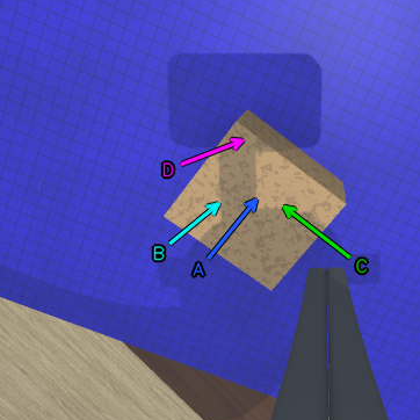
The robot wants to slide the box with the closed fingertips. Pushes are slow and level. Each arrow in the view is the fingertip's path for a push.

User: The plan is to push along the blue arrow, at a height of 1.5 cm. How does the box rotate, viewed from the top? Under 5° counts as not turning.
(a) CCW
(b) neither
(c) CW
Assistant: b
